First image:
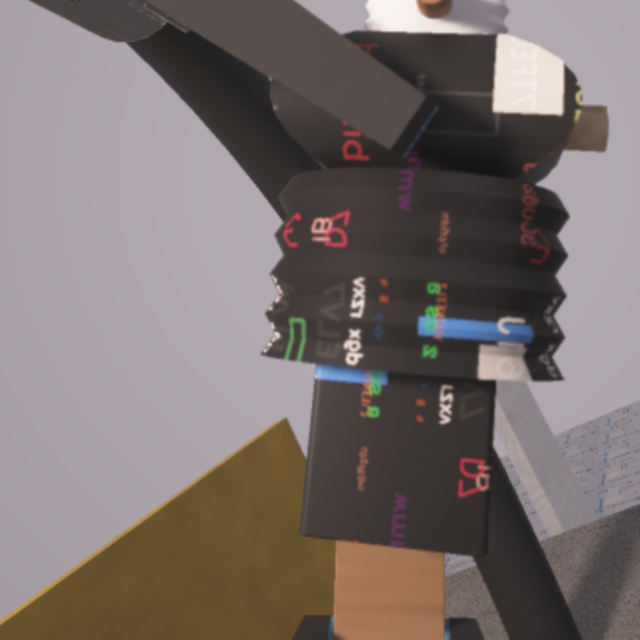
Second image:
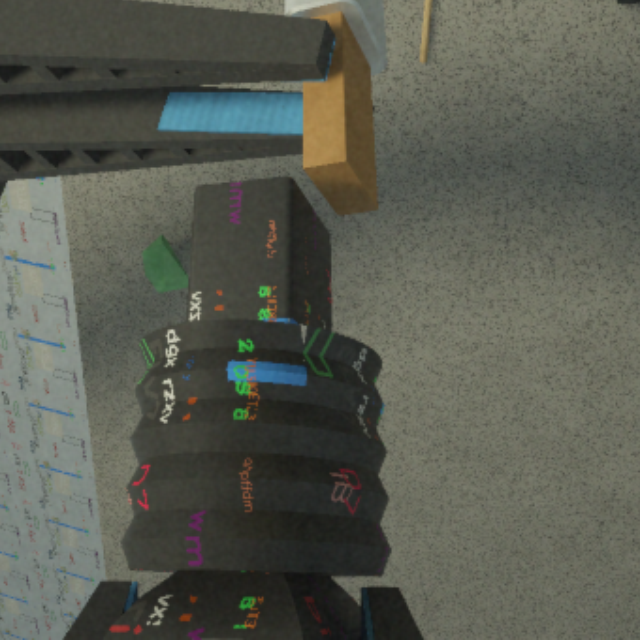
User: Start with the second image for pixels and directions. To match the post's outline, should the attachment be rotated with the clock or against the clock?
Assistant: against

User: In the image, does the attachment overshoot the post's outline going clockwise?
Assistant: Yes.

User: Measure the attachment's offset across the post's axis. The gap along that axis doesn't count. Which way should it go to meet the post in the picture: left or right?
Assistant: Right

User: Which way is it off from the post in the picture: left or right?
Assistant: Left

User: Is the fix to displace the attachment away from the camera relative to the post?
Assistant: No

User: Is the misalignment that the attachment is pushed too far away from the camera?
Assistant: Yes

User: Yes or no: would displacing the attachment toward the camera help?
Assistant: Yes

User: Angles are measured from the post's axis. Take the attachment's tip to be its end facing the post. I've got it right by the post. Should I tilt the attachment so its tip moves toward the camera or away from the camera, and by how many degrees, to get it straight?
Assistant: Tip away from the camera, 4°

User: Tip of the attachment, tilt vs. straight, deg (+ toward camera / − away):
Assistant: 4°

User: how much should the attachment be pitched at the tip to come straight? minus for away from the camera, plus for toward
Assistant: -4°

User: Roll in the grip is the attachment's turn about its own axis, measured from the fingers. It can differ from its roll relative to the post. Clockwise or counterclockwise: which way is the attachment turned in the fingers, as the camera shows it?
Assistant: counterclockwise

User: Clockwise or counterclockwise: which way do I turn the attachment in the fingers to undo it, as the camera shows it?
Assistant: clockwise

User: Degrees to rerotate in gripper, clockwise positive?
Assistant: +16°
